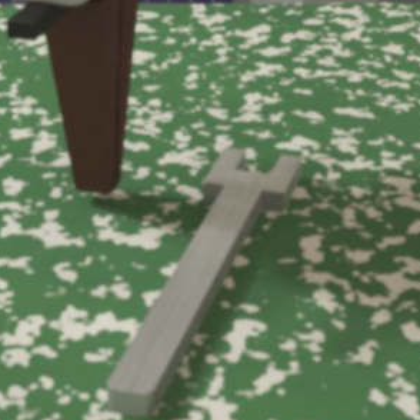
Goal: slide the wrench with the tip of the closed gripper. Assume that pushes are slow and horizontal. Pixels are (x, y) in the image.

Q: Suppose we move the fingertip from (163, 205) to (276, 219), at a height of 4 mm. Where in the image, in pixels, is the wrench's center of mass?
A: (211, 253)

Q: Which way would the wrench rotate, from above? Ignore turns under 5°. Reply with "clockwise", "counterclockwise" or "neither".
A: clockwise
